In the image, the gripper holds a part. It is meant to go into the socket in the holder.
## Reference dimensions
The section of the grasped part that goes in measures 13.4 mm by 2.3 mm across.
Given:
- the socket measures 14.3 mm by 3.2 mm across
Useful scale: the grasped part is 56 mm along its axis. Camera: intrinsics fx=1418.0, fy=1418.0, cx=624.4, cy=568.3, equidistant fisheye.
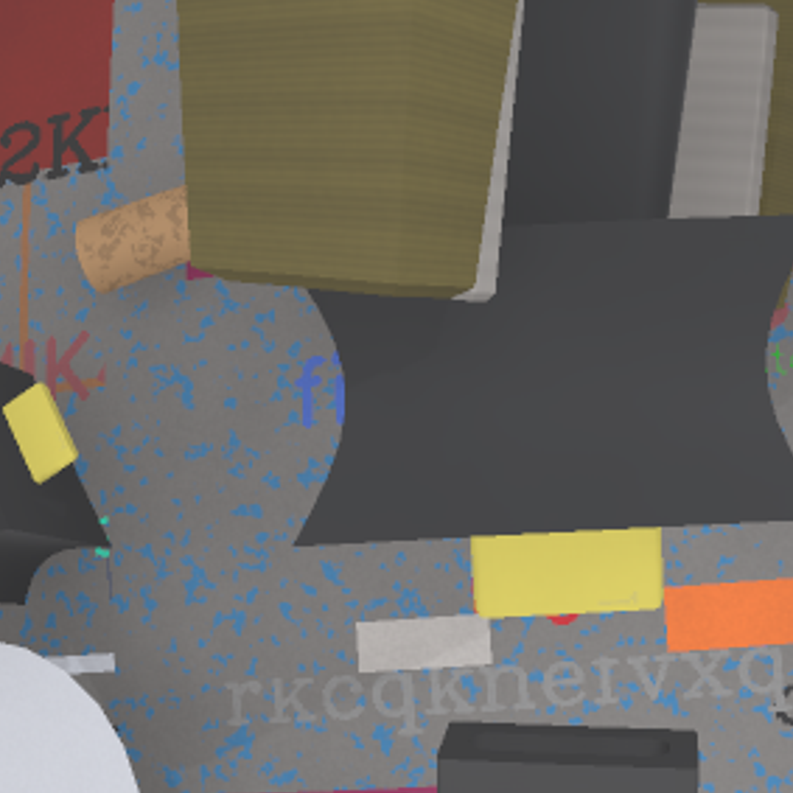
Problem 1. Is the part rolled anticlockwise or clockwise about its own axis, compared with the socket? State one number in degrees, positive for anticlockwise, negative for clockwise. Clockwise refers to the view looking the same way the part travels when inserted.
3
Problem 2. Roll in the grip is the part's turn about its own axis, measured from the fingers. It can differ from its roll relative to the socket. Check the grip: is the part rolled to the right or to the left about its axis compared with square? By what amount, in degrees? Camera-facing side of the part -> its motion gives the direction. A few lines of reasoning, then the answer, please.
Across its tip, its midline runs from x=480, y=615 to x=658, y=606
Square in the fingers, that would run from x=495, y=608 to x=648, y=614
So it's rolled about 31° to the right
Answer: 31 deg right
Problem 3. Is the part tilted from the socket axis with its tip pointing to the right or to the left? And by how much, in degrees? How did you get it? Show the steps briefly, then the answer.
Tip at x=569, y=611
30 mm back along its center line: x=548, y=186
If it were straight, that would be at x=578, y=181
The difference has a component of 31.2 px to the left
At about 14.62 px/mm, that's 31.2 / 14.62 = 2.1 mm
Its rear end leans asin(2.1 / 30) = 4° that way, so its tip points to the right
Answer: 4 deg right
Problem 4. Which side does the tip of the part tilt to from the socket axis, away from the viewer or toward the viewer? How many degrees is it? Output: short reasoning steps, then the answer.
If it were straight, the part would be seen about 73° from end-on
It's seen about 81° from end-on
Its rear end leans 81 - 73 = 8° away from the viewer, so its tip points toward the viewer
Answer: 8 deg toward
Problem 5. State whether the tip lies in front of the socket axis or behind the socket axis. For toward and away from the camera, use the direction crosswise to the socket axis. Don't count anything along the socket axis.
behind
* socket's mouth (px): x=570, y=744
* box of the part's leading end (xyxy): [481, 605, 659, 617]
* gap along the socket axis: 9.3 mm
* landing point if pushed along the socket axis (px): x=567, y=732
